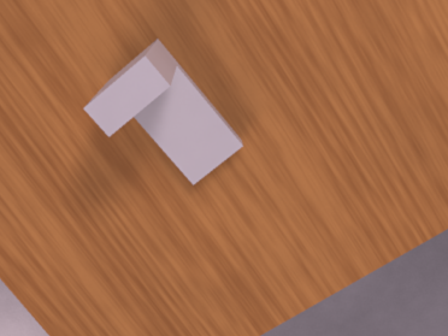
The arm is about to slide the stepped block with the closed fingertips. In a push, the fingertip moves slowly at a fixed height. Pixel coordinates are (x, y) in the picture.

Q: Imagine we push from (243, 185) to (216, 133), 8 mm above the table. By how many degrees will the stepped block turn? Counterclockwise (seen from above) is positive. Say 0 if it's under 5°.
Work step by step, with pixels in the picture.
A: In the picture, it goes mostly up.
The center of mass is at (154, 98). Projected to the push's height, it's at (157, 92).
The push's line passes right of the center of mass.
Pushing up, right of the center of mass, turns it counterclockwise.
Answer: 9
